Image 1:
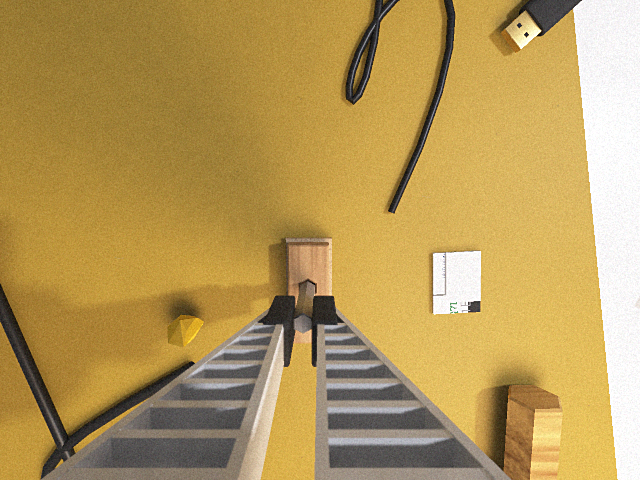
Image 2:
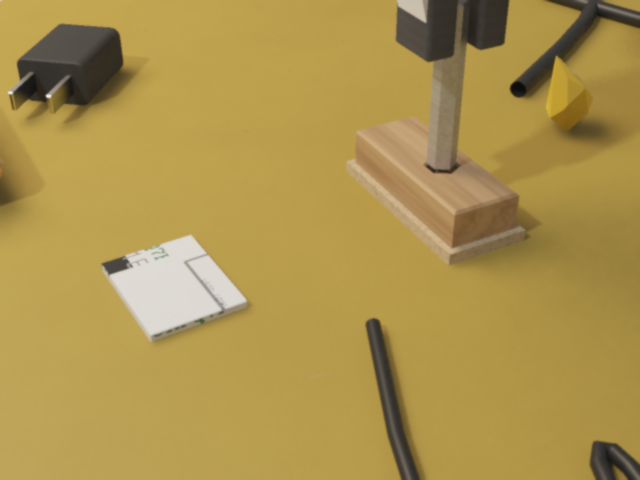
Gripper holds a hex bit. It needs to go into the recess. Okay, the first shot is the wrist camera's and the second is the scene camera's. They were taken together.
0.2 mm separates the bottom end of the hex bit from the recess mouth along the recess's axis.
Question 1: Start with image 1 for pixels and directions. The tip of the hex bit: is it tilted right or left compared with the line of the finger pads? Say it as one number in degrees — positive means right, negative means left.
0
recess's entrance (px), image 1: (307, 288)
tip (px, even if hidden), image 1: (307, 288)
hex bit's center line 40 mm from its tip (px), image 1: (303, 319)
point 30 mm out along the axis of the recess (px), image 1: (304, 309)
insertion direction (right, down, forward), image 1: [0.00, -0.13, 0.99]
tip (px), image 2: (441, 164)
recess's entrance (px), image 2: (441, 165)
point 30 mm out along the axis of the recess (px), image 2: (450, 58)
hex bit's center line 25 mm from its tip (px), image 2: (448, 76)
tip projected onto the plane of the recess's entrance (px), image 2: (441, 164)
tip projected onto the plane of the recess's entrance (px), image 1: (307, 288)
